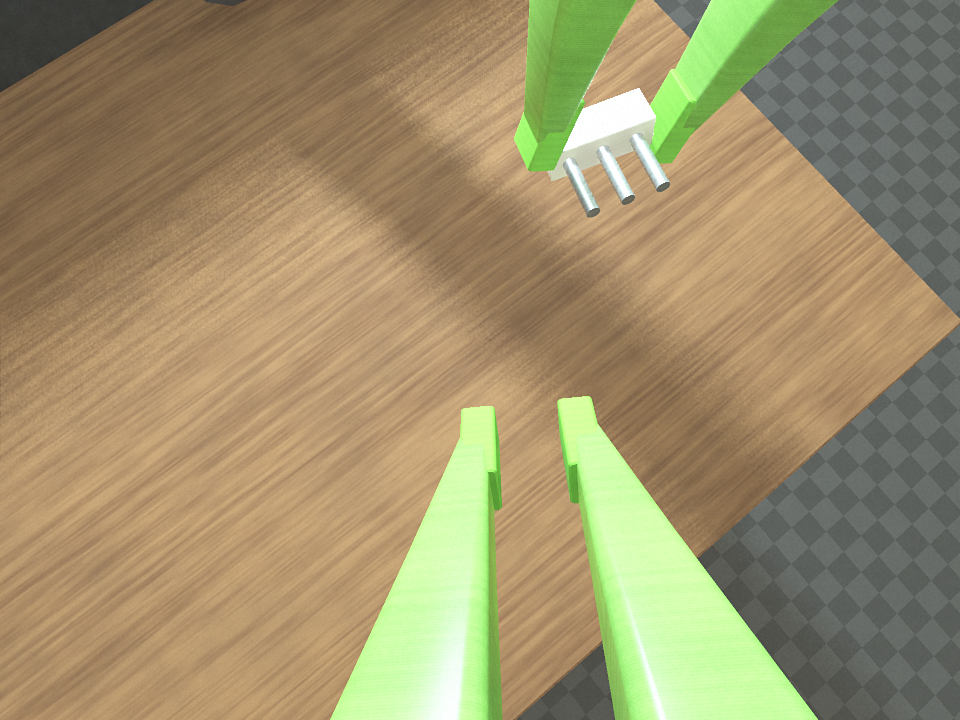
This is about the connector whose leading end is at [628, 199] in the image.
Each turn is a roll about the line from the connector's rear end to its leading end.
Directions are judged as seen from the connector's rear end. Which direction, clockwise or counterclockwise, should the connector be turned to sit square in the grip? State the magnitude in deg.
counterclockwise, 24 degrees
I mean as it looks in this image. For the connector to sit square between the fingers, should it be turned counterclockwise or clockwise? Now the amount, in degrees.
clockwise, 24 degrees
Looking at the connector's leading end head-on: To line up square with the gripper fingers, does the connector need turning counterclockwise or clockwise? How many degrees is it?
clockwise, 24 degrees
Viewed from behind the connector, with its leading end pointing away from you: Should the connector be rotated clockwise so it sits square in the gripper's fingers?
no
